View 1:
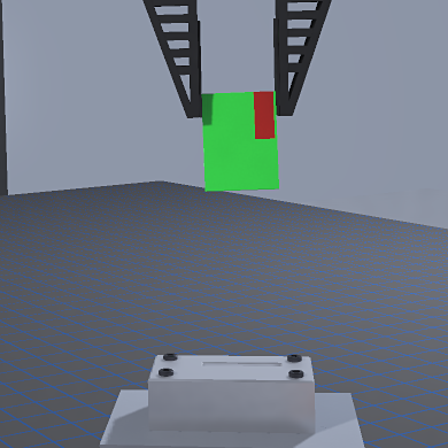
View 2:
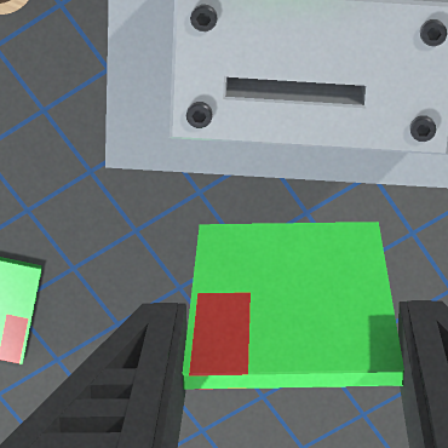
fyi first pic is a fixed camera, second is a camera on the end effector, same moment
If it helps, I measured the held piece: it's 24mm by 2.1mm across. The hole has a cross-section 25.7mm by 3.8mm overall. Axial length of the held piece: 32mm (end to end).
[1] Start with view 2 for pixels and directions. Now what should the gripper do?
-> Tilt the held piece's rear end 3° nearer to the camera, pivoting on its leading end. Twist it 4° clockwise, as seen from its rear end. Move the held piece 1.1 mm to the right and 2.0 mm further from the camera. Then guide it straight in.
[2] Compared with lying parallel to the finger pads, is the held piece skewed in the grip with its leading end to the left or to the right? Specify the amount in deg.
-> 1° left
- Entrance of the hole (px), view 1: [241, 364]
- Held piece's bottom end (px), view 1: [242, 190]
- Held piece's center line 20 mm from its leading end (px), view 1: [239, 129]
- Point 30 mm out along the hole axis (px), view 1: [239, 274]
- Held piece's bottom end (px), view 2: [289, 229]
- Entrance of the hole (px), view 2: [295, 91]
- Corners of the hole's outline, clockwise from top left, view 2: [226, 77], [366, 86], [364, 106], [225, 97]
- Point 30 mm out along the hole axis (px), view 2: [296, 157]
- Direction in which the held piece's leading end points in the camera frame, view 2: [-0.03, -0.35, 0.94]
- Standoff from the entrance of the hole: 58.3 mm
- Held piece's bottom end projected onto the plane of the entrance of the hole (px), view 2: [289, 81]
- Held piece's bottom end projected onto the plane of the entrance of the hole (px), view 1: [245, 365]
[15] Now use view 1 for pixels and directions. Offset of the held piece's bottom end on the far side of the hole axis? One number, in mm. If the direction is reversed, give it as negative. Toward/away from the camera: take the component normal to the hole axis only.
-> -1.9
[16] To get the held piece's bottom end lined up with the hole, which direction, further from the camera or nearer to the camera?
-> Further
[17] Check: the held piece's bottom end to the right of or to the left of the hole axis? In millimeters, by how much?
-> 1.2 mm right
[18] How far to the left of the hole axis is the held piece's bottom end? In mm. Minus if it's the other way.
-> -1.2
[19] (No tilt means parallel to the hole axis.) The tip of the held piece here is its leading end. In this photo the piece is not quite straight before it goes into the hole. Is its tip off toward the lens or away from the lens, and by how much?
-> Toward the lens, 3°
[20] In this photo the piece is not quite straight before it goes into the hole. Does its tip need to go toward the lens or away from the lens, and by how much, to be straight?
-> Away from the lens, 3°
